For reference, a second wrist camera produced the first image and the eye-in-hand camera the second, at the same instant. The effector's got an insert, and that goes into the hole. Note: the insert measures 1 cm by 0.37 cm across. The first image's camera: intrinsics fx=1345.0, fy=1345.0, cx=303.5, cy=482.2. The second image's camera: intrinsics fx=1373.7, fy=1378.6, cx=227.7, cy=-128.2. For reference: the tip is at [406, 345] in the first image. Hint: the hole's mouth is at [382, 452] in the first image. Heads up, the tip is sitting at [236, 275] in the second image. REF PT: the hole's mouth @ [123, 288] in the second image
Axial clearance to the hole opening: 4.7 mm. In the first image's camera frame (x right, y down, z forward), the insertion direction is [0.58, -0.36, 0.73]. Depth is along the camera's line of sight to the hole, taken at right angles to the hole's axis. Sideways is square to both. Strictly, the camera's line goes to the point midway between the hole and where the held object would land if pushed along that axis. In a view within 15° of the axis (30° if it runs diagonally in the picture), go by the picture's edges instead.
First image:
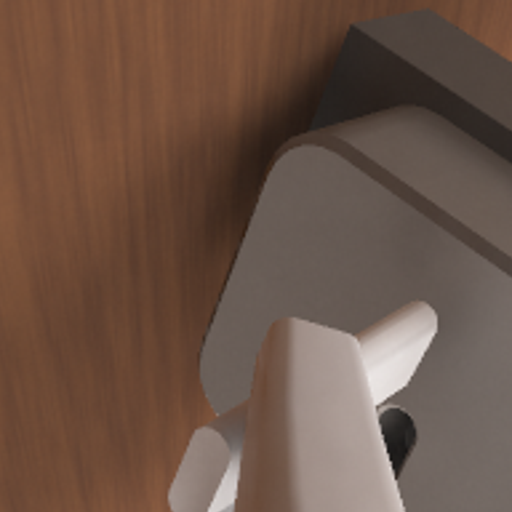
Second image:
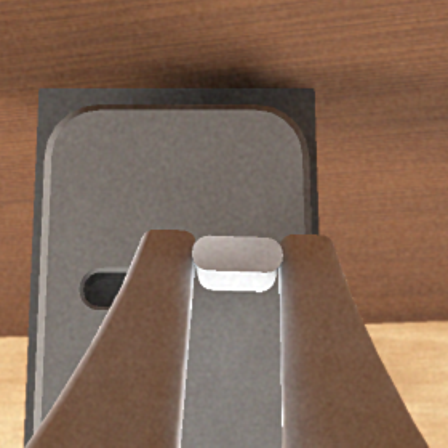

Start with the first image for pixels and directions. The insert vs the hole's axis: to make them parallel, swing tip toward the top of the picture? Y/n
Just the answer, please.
No
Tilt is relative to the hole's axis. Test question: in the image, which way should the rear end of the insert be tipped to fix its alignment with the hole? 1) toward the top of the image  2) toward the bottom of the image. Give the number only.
1
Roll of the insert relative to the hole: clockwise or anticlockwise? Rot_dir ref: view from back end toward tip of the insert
Clockwise
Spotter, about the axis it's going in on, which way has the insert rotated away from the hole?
Clockwise
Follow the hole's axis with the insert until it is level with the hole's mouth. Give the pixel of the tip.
[431, 331]
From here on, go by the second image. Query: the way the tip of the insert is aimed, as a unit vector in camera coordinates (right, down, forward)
[0.00, 0.35, 0.94]
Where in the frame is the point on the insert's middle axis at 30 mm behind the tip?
[237, 254]
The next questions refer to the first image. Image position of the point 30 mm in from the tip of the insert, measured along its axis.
[206, 473]
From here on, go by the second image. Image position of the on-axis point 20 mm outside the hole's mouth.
[118, 273]
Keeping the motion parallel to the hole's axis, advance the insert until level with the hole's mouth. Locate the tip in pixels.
[235, 279]
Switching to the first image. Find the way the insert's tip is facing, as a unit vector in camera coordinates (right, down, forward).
[0.57, -0.40, 0.71]
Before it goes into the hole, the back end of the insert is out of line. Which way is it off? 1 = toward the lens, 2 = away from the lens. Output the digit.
2
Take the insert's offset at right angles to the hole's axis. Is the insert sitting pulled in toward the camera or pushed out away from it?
Pulled in toward the camera, 12.8 mm.
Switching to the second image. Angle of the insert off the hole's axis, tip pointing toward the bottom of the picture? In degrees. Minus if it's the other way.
-1
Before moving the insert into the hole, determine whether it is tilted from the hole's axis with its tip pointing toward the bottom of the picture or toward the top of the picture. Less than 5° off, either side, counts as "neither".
neither
